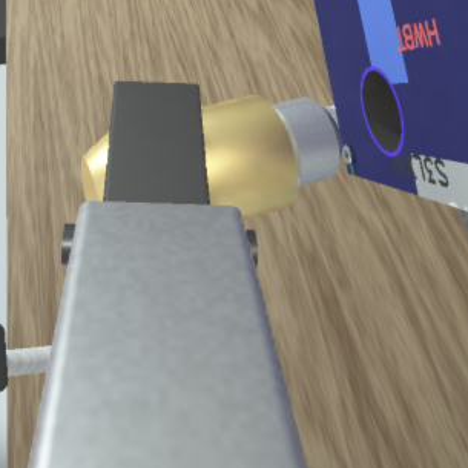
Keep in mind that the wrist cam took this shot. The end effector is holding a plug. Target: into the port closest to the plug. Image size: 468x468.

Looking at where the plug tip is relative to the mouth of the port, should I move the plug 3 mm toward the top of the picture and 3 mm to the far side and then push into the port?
No. Swing the plug's back end 5° toward the top of the picture and 11° to the far side, pivoting on its leading end. Then make that move, and push it straight in.
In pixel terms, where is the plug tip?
(325, 134)
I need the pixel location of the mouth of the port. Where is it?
(380, 110)
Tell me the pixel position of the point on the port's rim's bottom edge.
(391, 152)
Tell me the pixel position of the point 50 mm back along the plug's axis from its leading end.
(98, 195)
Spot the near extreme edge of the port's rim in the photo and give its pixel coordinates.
(398, 107)
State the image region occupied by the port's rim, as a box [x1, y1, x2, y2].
[362, 70, 401, 152]
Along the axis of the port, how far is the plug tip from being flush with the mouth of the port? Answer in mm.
15 mm
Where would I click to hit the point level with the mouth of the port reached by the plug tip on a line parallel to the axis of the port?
(390, 124)
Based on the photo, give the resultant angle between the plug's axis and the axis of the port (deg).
12°
